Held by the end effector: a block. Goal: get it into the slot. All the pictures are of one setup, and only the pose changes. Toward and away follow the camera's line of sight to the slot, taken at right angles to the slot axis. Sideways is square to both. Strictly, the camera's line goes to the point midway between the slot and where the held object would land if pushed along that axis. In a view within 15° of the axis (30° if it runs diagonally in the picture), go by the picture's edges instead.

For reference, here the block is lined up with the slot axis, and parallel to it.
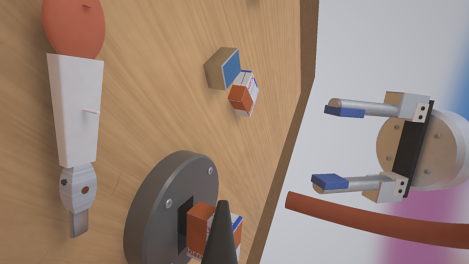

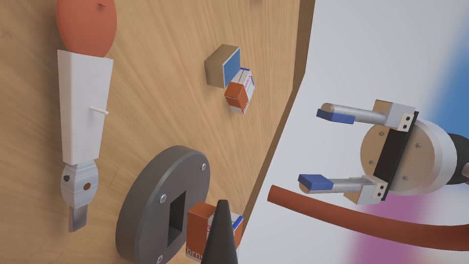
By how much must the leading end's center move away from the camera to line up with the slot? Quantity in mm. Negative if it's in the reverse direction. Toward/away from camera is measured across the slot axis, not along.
0.8
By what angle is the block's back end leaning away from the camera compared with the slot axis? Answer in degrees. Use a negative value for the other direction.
-5
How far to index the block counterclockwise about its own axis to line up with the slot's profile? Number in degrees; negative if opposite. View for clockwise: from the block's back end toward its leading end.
4
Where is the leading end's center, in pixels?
[192, 227]
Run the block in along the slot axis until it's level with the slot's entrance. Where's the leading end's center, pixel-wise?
[175, 220]
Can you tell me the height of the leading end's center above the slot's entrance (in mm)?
11.7 mm
